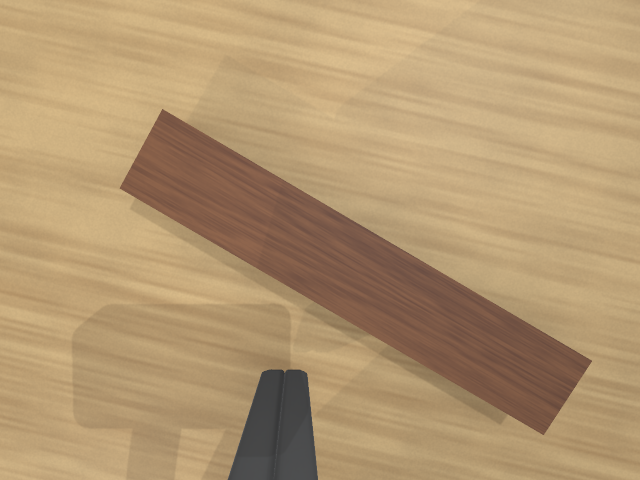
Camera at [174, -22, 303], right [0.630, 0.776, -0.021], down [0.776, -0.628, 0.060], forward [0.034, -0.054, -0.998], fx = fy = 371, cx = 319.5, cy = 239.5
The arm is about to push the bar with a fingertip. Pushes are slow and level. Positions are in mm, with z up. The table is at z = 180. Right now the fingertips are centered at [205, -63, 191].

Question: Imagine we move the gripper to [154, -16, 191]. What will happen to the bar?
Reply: It slides, and turns clockwise by about 30° (seen from above).

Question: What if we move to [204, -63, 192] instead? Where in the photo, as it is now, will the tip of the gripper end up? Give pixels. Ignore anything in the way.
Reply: [284, 378]

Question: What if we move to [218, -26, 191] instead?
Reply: [405, 337]

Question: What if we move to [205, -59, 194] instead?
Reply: [294, 375]

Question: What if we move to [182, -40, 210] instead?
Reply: [289, 286]
